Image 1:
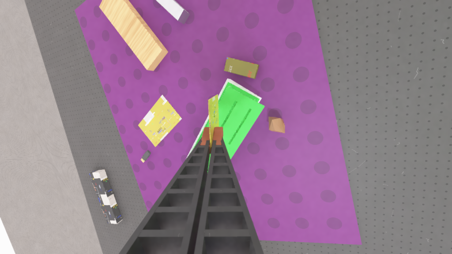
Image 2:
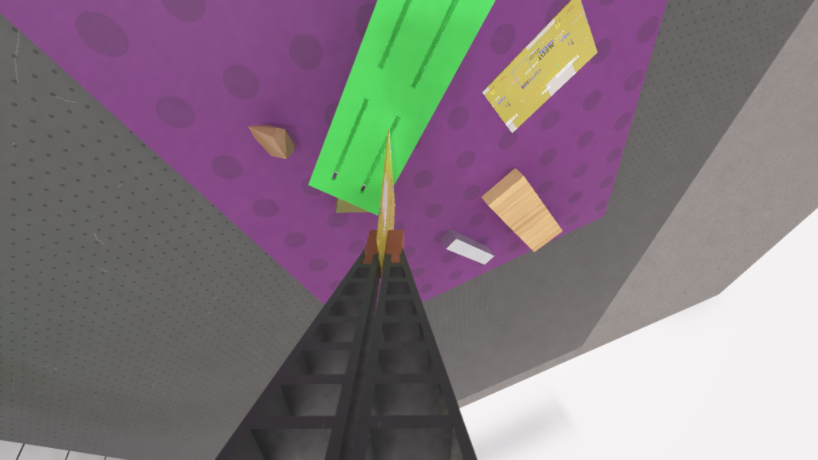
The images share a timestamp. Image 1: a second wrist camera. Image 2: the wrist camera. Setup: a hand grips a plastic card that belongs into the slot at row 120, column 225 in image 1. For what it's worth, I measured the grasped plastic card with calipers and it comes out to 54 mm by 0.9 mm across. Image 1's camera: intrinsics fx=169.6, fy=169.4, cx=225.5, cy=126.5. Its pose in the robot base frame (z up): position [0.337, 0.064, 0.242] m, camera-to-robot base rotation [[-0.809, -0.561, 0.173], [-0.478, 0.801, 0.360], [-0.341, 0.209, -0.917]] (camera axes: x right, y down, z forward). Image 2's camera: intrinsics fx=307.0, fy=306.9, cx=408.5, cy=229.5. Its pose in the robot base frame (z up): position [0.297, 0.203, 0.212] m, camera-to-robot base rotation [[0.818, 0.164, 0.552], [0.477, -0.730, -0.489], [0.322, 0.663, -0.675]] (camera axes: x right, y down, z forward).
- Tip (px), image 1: (218, 117)
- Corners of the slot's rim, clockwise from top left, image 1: (235, 101), (236, 102), (216, 138), (214, 137)
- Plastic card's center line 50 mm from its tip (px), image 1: (214, 126)
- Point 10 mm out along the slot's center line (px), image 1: (225, 123)
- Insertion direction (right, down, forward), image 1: [0.01, -0.40, 0.92]
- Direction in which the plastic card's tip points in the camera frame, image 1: [0.02, -0.23, 0.97]
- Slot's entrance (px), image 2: (378, 157)
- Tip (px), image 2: (391, 170)
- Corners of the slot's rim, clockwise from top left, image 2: (396, 116), (399, 118), (362, 193), (359, 191)
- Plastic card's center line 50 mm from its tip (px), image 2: (387, 226)
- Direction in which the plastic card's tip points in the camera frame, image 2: [0.00, -0.69, 0.72]
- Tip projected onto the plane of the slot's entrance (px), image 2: (392, 167)
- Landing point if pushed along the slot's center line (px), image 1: (218, 115)
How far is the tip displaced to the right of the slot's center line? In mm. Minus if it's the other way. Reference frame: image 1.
-8.9
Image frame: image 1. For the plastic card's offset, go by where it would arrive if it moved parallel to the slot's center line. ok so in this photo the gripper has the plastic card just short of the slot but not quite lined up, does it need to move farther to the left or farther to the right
farther to the right
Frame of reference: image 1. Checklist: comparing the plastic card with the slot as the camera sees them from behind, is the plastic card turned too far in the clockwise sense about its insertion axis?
No
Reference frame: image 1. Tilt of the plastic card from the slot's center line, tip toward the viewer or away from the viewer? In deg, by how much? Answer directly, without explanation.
Away, 10°
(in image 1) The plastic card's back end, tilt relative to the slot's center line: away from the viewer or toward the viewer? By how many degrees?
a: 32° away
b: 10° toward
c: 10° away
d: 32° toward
b
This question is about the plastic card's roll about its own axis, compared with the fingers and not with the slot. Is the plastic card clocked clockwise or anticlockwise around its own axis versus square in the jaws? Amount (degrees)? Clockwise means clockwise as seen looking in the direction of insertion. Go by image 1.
0°
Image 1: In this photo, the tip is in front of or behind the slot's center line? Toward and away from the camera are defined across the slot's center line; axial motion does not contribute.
In front
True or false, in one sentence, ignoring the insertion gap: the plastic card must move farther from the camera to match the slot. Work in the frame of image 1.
True, it must move farther from the camera.
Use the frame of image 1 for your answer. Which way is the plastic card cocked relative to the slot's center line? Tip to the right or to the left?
Right
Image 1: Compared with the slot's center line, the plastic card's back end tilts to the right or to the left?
Left
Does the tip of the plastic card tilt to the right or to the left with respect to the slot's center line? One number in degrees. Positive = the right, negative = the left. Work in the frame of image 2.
-3
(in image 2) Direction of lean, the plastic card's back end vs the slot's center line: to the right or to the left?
Right
